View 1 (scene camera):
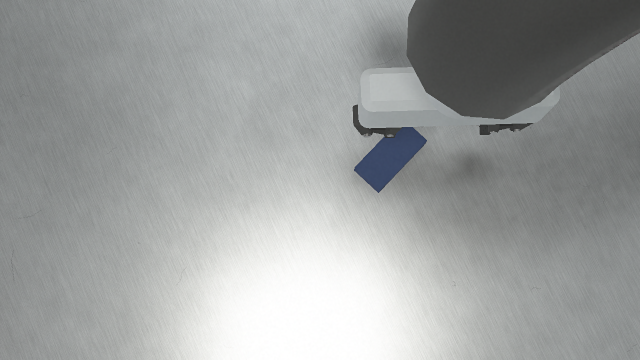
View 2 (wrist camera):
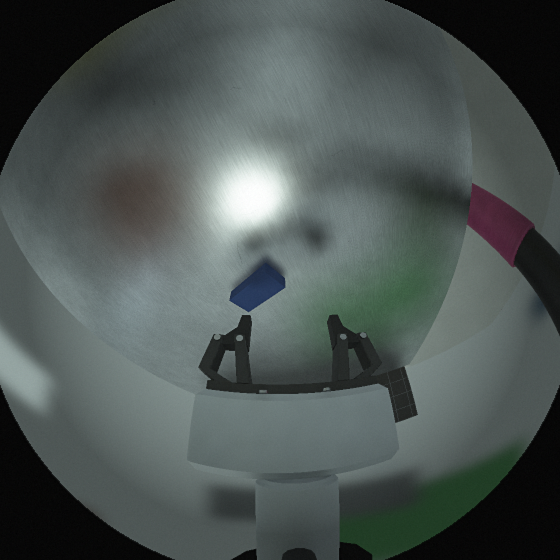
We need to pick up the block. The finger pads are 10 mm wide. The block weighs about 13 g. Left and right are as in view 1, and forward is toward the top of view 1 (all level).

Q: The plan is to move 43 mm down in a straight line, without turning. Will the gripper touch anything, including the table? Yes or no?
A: Yes
